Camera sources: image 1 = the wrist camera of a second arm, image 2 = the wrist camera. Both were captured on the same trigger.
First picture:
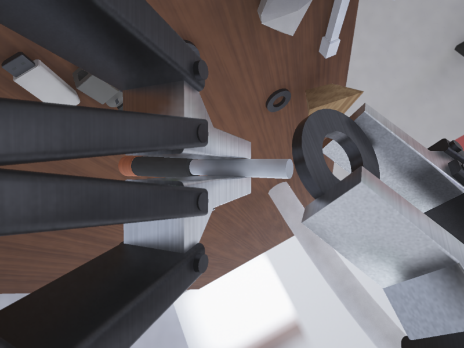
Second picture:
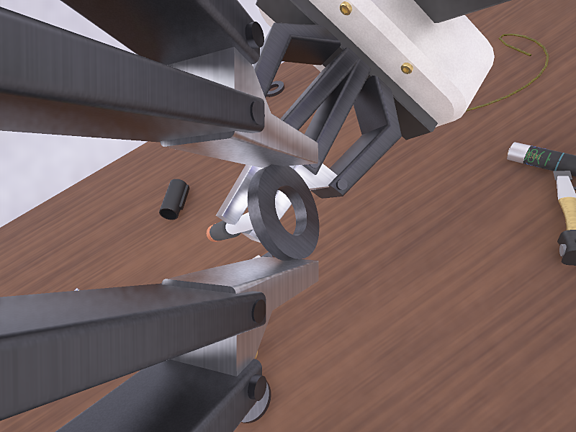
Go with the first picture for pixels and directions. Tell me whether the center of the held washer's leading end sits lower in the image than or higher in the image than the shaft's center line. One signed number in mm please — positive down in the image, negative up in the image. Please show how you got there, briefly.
Leading end at (331, 161), shaft at (289, 168)
Gap along the axis ≈ 13.6 mm
Pushed straight on, it lands at (288, 161)
Its miss has a component of 7.0 px up in the image
Scale that way ≈ 3.12 px/mm
Offset = 7.0 / 3.12 = 2.2 mm
Final answer: -2.2
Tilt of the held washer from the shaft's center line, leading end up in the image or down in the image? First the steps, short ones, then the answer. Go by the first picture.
Leading end at (331, 161)
10 mm back along its center line: (360, 149)
If it were straight, that would be at (369, 162)
The difference has a component of 12.5 px up in the image
At about 3.74 px/mm, that's 12.5 / 3.74 = 3.3 mm
Its rear end leans asin(3.3 / 10) = 19° that way, so its leading end points down in the image
Final answer: down
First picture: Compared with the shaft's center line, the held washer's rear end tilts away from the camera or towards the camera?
towards
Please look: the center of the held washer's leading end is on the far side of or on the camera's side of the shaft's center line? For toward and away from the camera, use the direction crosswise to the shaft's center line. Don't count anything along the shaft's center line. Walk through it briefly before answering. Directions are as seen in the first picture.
The first picture: leading end at (331, 161), shaft at (289, 168)
The second picture: leading end at (280, 213), shaft at (259, 217)
Let g be the gap along the axis, d the offset away from the first picture's camera, and s the offset downward in the first picture
s ≈ -2.2 mm
In the first picture it looks 12.0 mm out along the axis: 0.93 g + 0.38 d = 12.0
In the second picture it looks 6.5 mm out along the axis: 0.31 g - 0.76 d - 0.58 s = 6.5
Solving: g = 13.5 mm, d = -1.4 mm
Final answer: camera's side
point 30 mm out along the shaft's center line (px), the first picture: (396, 170)
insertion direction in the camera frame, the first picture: [-0.83, -0.03, 0.56]
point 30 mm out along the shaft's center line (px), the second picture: (293, 205)
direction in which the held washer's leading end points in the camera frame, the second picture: [-0.79, 0.25, 0.56]
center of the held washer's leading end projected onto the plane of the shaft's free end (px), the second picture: (266, 218)
